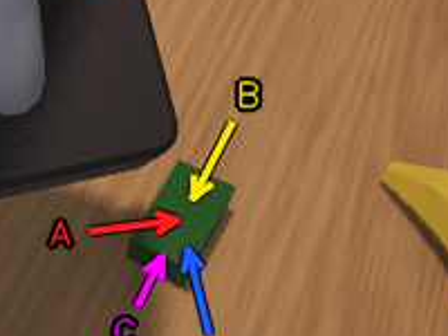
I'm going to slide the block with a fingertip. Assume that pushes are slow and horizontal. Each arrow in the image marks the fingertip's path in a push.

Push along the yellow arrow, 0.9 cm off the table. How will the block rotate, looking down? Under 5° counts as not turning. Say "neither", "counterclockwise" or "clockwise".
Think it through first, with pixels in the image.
The push goes from [232, 123] to [193, 197].
In the image, it goes mostly down.
The center of mass is at [181, 222].
The push's line passes through the center of mass.
Pushing down, through the center of mass, slides it with almost no turn.
Answer: neither
